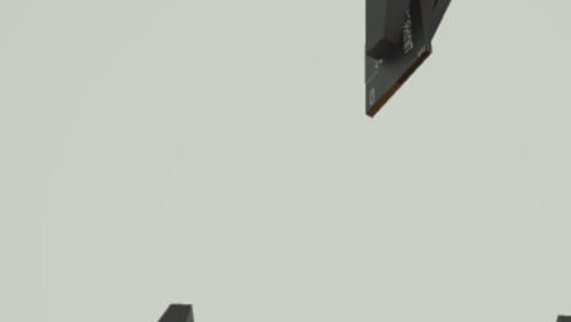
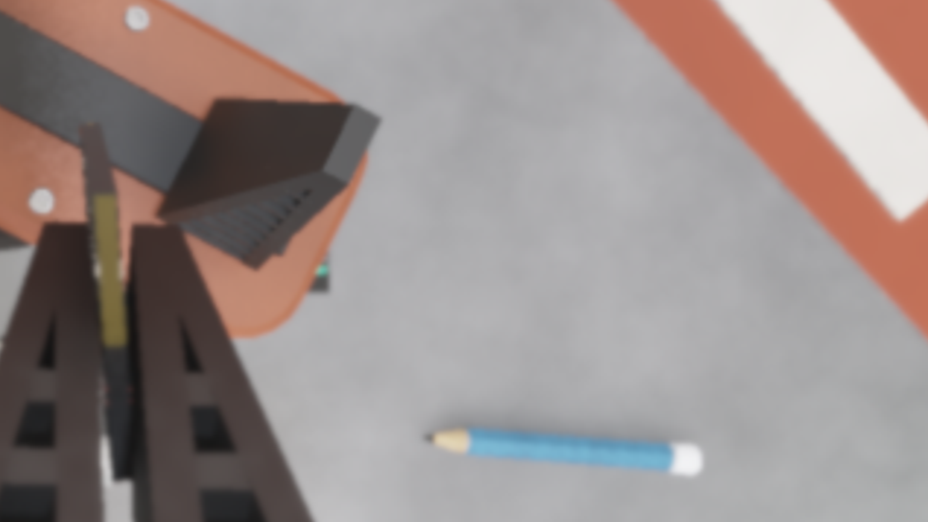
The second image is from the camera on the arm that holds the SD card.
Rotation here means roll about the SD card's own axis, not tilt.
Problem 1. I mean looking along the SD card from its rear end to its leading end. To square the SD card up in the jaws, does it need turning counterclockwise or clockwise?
Clockwise

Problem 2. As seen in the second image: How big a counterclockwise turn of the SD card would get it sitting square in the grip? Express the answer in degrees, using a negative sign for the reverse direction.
-6.2
